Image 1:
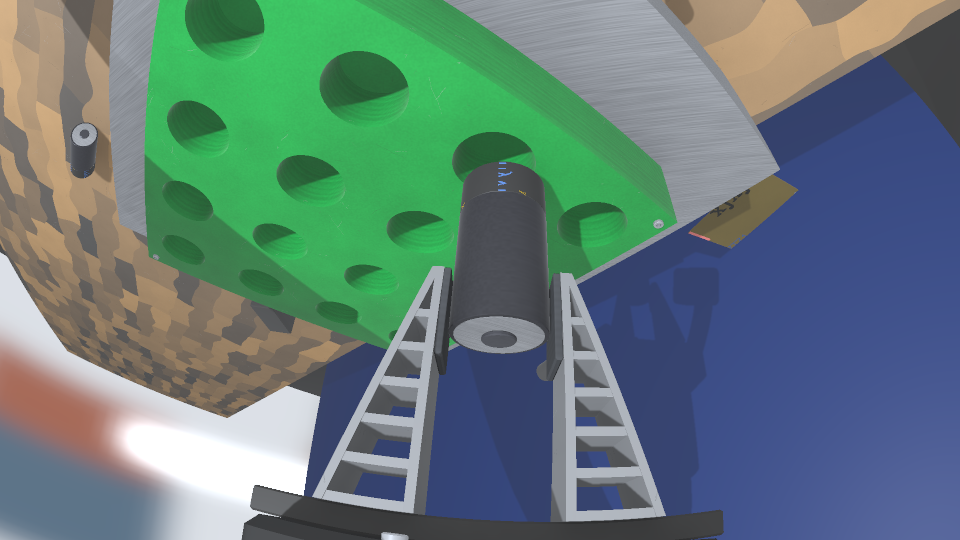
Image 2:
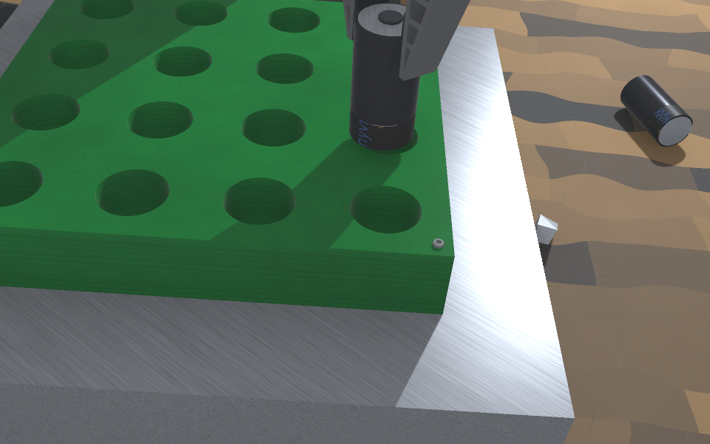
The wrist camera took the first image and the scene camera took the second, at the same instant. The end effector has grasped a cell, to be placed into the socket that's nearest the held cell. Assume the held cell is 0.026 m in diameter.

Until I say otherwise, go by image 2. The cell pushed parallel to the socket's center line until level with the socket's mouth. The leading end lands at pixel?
(380, 143)

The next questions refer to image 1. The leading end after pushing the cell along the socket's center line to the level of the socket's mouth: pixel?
(504, 177)

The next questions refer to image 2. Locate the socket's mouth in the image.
(386, 134)

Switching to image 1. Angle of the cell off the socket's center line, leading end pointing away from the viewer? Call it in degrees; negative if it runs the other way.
-1.5

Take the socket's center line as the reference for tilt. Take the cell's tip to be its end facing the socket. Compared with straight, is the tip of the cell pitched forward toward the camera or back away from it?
The tip is pitched forward toward the camera.

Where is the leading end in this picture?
(503, 190)

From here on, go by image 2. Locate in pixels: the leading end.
(381, 131)

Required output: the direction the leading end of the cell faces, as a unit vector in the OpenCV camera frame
[-0.04, 0.73, 0.68]

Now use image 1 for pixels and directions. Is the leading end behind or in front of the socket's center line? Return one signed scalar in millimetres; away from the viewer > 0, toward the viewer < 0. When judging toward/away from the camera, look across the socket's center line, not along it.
5.6

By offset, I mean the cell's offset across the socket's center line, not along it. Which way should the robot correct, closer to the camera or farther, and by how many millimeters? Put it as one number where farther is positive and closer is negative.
-5.6 mm

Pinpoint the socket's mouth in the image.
(493, 164)

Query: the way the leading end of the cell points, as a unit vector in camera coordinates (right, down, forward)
[0.05, -0.85, 0.53]

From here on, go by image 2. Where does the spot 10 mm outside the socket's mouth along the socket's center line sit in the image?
(388, 114)

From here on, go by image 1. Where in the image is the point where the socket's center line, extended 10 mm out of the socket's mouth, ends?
(492, 186)

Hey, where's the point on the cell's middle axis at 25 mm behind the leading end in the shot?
(501, 255)
